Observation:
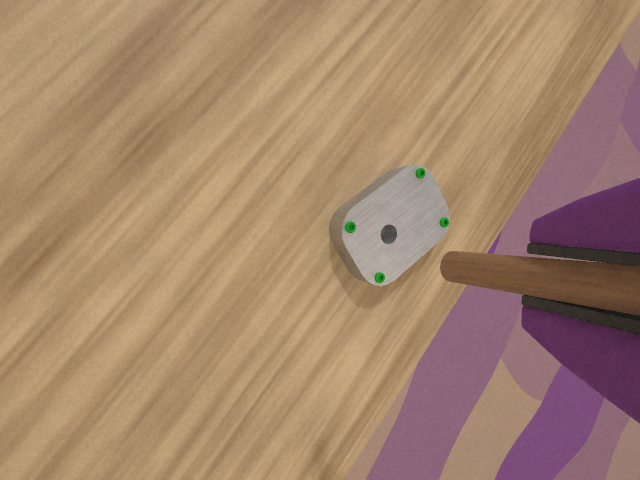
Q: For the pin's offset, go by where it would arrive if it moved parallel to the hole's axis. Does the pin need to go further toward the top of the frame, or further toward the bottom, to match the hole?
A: Further toward the top
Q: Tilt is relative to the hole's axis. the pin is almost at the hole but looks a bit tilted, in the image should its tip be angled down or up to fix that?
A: its tip should be angled up.
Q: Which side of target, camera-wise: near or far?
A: Near.
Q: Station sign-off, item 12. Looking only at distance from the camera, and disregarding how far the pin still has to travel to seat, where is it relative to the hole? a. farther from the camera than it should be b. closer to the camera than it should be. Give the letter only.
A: b
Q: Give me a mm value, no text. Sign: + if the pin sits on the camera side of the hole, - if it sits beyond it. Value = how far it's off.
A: 29.2
